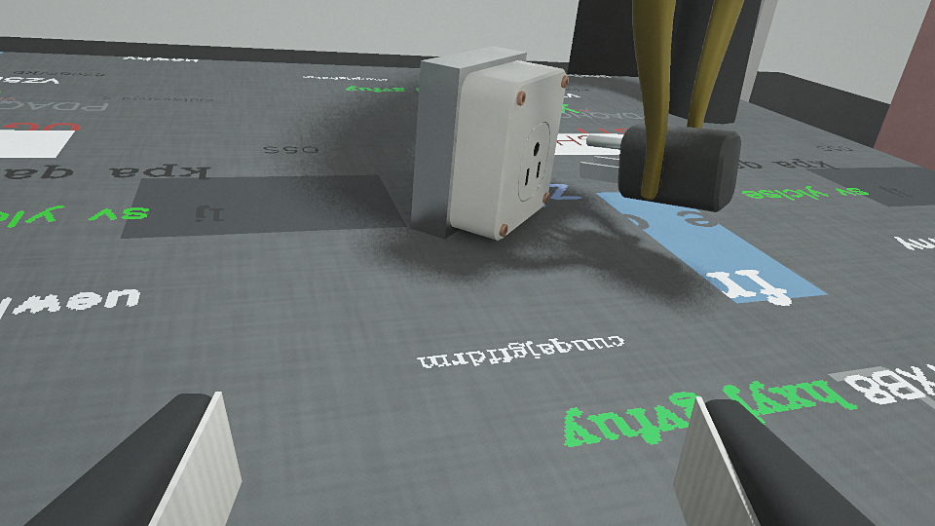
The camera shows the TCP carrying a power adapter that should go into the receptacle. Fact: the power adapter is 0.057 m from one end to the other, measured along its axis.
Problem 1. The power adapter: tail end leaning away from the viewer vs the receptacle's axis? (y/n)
No

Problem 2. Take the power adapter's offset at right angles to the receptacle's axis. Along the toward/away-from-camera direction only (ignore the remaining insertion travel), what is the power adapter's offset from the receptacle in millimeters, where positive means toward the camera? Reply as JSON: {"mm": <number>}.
{"mm": 2.8}

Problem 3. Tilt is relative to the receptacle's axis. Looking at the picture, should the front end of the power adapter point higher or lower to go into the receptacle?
higher

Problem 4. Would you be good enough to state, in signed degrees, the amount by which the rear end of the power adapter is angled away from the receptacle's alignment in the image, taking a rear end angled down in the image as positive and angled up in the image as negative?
-5°
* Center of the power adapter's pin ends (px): (587, 154)
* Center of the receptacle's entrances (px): (534, 162)
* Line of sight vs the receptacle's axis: 71°
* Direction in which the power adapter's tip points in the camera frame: [-0.80, -0.20, 0.56]
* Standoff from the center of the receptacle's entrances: 22.6 mm
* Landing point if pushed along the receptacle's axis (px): (537, 142)
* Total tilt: 12°
